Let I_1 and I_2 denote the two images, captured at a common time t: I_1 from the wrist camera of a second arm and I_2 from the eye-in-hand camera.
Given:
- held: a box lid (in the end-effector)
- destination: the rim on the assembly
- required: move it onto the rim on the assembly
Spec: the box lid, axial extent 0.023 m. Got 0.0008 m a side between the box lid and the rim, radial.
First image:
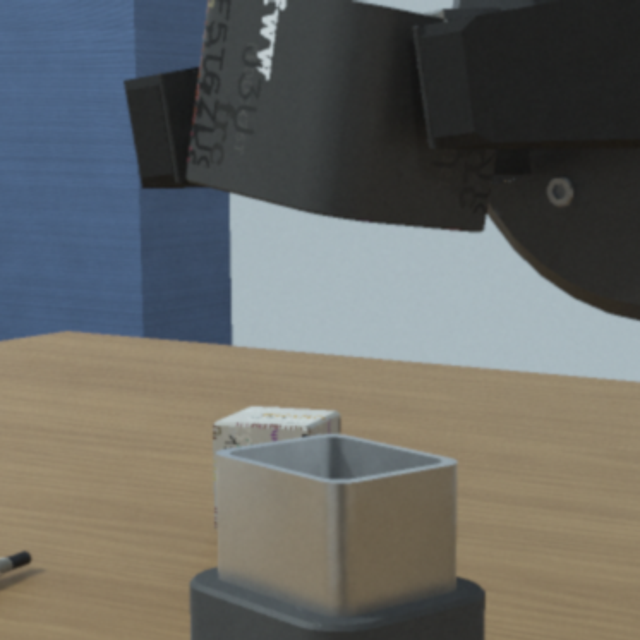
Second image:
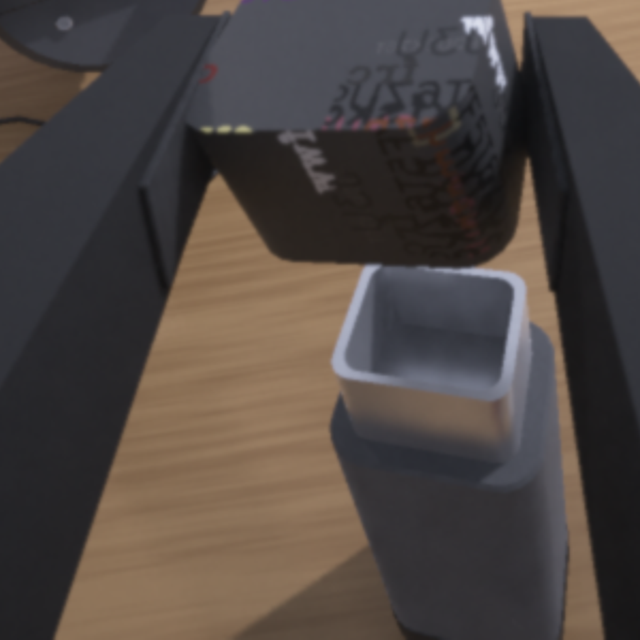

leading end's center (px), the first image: (334, 206)
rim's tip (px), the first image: (335, 456)
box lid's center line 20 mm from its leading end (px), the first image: (359, 33)
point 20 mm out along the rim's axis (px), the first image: (334, 292)
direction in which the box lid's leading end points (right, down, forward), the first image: [-0.16, 0.97, 0.20]
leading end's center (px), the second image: (399, 172)
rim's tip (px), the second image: (431, 322)
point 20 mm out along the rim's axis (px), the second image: (411, 228)
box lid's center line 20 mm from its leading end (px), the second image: (348, 54)
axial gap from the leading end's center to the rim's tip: 3.0 cm
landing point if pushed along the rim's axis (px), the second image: (430, 322)
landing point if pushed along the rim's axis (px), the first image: (335, 457)
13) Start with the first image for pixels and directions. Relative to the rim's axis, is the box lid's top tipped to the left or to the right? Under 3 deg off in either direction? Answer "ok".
right
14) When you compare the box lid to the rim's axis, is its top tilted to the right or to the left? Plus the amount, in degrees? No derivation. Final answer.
right, 9 deg
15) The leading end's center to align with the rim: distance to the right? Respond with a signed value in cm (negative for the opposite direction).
0.0
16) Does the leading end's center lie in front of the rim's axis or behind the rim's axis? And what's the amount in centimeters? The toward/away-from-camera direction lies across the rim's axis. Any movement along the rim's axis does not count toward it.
0.0 cm
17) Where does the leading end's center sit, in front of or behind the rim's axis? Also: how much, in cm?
0.0 cm
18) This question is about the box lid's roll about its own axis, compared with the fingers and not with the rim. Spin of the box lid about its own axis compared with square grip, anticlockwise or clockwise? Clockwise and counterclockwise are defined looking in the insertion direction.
clockwise
